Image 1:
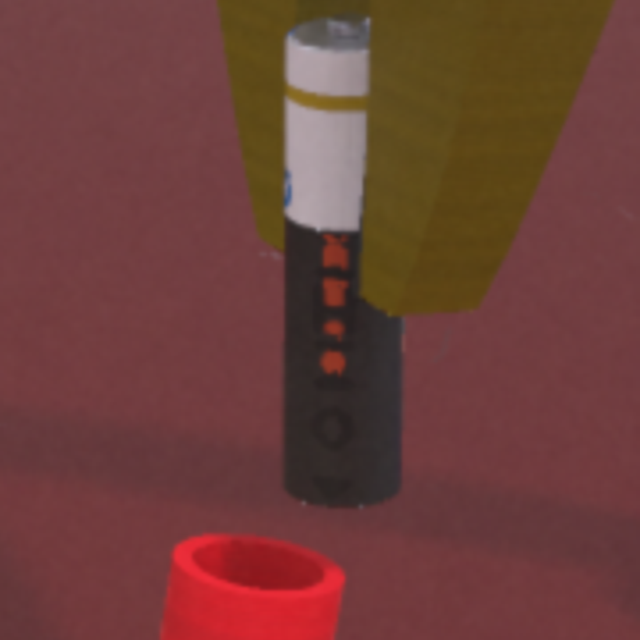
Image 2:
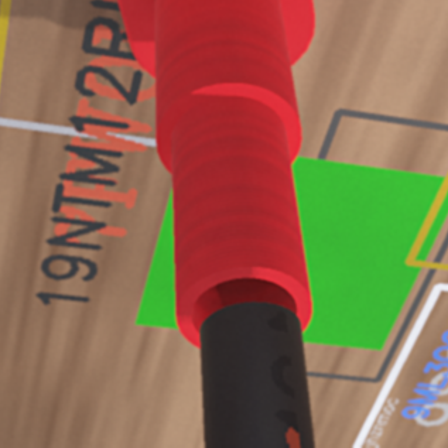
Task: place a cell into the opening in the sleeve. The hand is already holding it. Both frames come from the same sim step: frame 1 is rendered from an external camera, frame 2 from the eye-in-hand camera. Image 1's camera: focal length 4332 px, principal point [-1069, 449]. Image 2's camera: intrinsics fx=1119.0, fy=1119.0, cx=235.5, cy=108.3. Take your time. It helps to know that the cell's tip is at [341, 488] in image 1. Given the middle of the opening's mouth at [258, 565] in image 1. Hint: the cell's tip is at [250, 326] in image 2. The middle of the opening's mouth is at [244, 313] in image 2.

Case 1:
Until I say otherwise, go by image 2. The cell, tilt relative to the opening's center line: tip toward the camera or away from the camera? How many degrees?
Toward, 9°

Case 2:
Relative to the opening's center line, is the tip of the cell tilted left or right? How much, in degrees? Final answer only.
Right, 1°

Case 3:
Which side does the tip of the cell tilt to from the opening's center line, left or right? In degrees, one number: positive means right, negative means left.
1

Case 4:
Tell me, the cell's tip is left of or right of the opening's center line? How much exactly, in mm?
Right, 0.5 mm

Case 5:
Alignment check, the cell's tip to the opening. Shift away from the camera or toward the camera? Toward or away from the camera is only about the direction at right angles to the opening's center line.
Away

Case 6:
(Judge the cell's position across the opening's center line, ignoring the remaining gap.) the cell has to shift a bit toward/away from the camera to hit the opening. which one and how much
away, 6.9 mm
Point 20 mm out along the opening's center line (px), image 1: [291, 362]
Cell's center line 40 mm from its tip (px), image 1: [348, 75]
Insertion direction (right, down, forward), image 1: [-0.04, 0.93, 0.36]
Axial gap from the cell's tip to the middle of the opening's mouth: 7.6 mm
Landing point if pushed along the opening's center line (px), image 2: [245, 271]
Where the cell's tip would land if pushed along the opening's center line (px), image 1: [328, 564]

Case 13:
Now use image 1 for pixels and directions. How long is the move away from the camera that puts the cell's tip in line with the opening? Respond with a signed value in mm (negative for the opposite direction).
-3.3

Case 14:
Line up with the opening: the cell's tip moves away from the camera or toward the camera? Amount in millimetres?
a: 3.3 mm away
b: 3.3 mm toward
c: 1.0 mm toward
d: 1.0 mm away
b

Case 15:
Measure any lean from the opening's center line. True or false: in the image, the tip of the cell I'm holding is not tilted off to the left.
True

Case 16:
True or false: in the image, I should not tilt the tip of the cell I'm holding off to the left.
False
